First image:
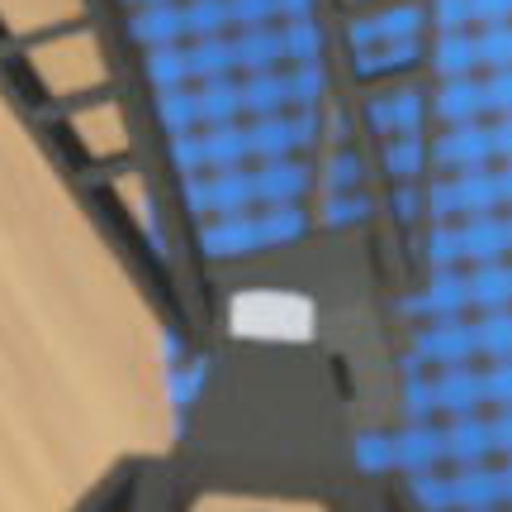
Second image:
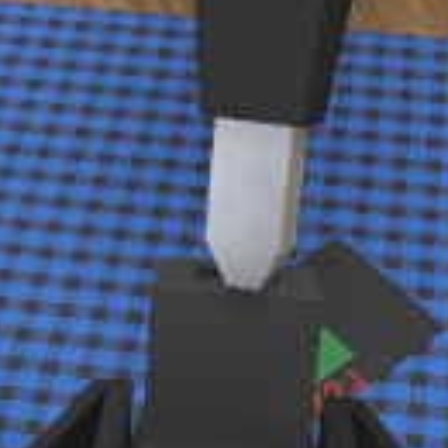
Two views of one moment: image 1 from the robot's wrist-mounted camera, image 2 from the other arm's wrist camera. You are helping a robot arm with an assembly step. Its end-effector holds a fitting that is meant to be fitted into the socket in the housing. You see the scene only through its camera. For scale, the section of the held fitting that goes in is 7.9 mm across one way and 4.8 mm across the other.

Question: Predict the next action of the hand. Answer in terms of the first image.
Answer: Roll the fitting 22 degrees anticlockwise, as seen from its tail end. Move the fitting 4.0 mm to the right and 10.4 mm away from the viewer. Then push it straight in.
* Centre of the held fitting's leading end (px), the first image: (273, 302)
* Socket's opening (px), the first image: (310, 386)
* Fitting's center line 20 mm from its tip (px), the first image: (268, 389)
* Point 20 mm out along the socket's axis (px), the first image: (311, 478)
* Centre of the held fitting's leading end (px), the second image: (246, 285)
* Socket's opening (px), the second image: (237, 274)
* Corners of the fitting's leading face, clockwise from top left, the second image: (225, 284), (233, 281), (266, 286), (258, 290)
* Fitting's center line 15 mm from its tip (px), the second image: (261, 131)
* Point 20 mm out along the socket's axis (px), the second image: (252, 83)
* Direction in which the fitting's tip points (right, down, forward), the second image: [-0.08, 0.95, 0.29]
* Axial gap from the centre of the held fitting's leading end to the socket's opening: 1.4 mm
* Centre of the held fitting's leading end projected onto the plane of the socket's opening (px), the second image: (244, 299)
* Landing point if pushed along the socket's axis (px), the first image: (273, 297)
